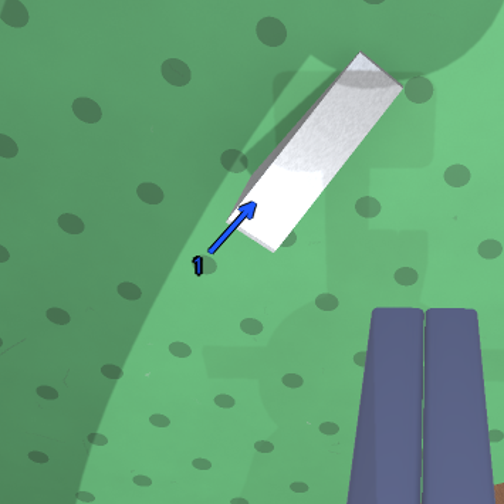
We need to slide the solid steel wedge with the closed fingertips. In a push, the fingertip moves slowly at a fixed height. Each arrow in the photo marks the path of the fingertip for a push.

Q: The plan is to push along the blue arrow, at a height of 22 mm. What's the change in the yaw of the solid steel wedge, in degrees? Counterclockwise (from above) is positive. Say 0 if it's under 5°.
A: 0
